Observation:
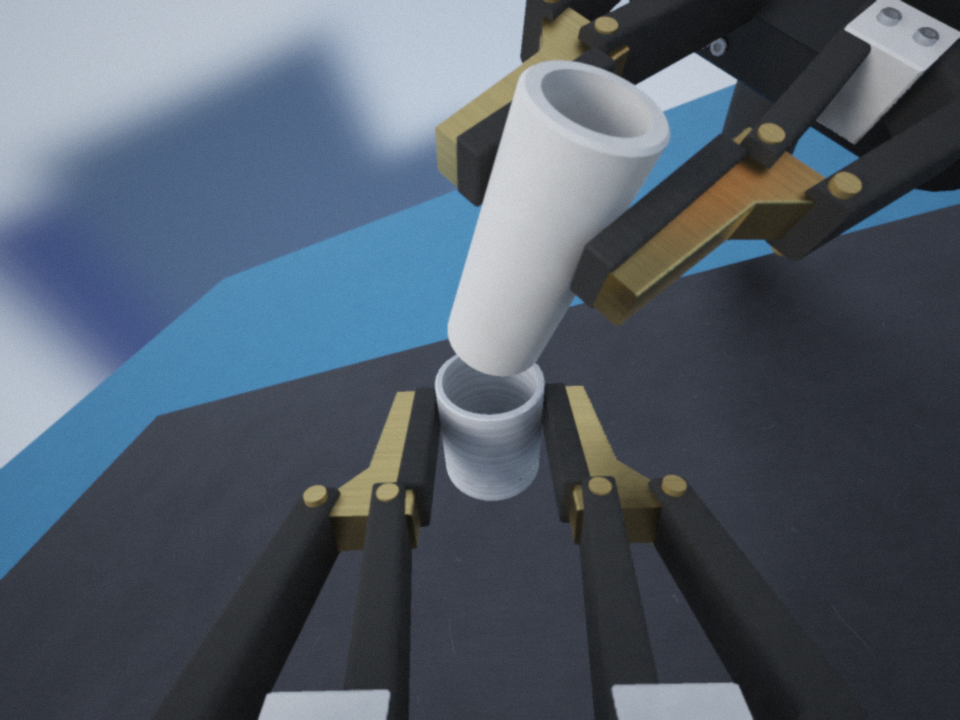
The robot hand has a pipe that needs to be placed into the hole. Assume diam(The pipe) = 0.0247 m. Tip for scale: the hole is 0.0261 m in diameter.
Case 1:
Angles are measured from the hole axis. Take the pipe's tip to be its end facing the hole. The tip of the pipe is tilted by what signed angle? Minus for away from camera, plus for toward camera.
-16°
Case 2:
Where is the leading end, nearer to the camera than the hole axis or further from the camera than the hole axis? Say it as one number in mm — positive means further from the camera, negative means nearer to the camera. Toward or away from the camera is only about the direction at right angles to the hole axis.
2
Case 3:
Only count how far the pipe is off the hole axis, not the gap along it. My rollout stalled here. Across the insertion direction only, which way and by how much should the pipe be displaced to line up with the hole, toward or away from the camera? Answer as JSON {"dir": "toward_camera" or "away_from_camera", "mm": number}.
{"dir": "toward_camera", "mm": 2}
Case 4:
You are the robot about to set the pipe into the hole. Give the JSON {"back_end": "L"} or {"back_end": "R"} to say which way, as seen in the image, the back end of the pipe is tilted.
{"back_end": "R"}
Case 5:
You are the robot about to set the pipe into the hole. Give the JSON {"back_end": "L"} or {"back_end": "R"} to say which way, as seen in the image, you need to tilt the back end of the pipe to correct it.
{"back_end": "L"}
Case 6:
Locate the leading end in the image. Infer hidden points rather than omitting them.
(495, 334)
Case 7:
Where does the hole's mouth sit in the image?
(489, 379)
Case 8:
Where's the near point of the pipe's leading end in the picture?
(493, 375)
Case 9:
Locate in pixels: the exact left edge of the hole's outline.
(441, 380)
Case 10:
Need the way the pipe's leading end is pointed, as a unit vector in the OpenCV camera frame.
[-0.23, 0.54, 0.81]
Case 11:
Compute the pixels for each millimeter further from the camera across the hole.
2.5
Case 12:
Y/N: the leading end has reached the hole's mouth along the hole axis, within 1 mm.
no
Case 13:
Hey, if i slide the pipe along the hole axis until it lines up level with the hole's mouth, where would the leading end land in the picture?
(496, 374)
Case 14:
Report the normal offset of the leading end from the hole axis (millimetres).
3
